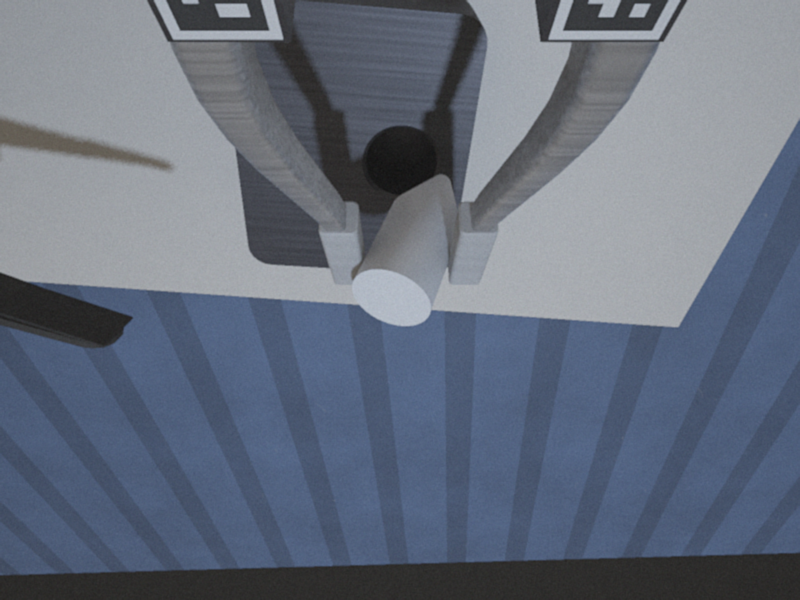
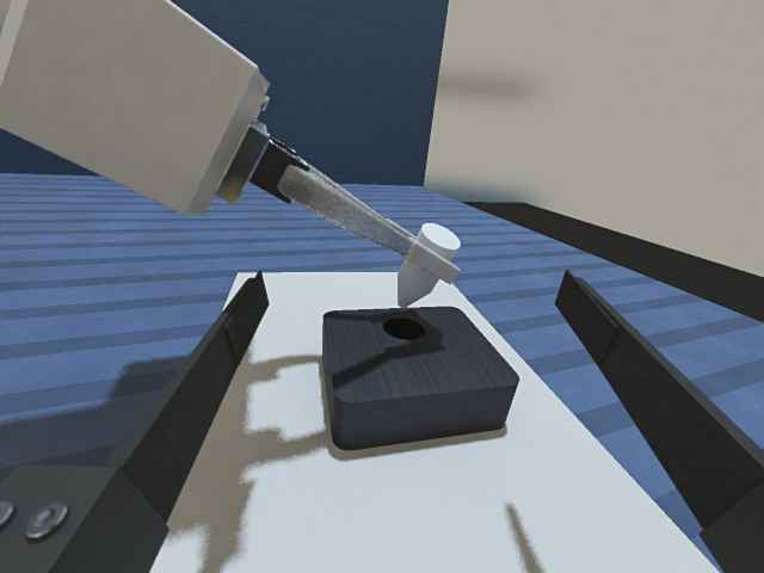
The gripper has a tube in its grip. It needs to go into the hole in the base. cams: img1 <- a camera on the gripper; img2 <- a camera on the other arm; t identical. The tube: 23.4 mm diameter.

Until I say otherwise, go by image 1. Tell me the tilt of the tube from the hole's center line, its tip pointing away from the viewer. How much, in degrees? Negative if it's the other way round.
-10
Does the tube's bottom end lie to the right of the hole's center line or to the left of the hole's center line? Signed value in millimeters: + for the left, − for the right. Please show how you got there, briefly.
Tip at (442, 181), hole at (401, 164)
Gap along the axis ≈ 7.3 mm
Pushed straight in, it lands at (440, 172)
Its miss has a component of 38.7 px to the right
Scale that way ≈ 2.82 px/mm
Offset = 38.7 / 2.82 = 13.7 mm
Answer: -13.7
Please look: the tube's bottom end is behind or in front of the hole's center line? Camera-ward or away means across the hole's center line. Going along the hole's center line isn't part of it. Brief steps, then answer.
Image 1: tip at (442, 181), hole at (401, 164)
Image 2: tip at (401, 304), hole at (403, 326)
Let g be the gap along the axis, d the offset away from image 1's camera, and s the offset to the right in image 1
s ≈ 13.7 mm
In image 1 it looks 5.9 mm out along the axis: 0.41 g + 0.91 d - 0.08 s = 5.9
In image 2 it looks 13.6 mm out along the axis: 0.85 g + 0.27 d + 0.45 s = 13.6
Solving: g = 7.4 mm, d = 4.4 mm
Answer: behind
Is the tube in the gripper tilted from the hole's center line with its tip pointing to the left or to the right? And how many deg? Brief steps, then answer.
Tip at (442, 181)
50 mm back along its center line: (396, 285)
If it were straight, that would be at (453, 265)
The difference has a component of 58.5 px to the left
At about 3.58 px/mm, that's 58.5 / 3.58 = 16.3 mm
Its back end leans asin(16.3 / 50) = 19° that way, so its tip points to the right
Answer: right, 19°
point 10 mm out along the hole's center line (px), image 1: (401, 176)
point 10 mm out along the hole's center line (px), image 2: (405, 312)
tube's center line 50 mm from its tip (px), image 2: (436, 243)
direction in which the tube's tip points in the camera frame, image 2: [-0.35, 0.72, 0.60]
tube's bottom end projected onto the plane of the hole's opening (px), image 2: (400, 314)
